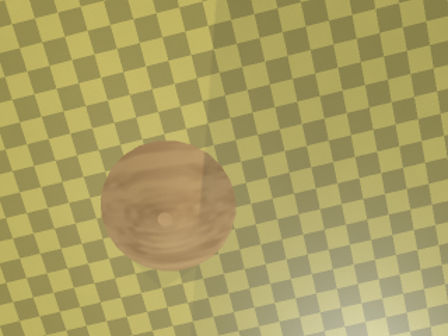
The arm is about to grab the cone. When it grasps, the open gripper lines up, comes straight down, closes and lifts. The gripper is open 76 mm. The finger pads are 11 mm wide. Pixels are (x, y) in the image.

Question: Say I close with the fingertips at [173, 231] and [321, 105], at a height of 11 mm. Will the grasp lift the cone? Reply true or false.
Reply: false
